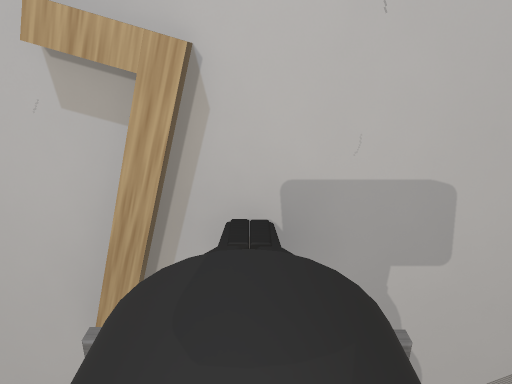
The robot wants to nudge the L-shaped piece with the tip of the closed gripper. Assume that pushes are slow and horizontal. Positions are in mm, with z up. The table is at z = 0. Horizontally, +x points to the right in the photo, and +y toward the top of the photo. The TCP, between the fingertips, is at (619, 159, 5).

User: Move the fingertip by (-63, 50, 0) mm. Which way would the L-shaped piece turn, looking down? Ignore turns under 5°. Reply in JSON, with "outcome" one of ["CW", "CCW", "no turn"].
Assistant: {"outcome": "CCW"}
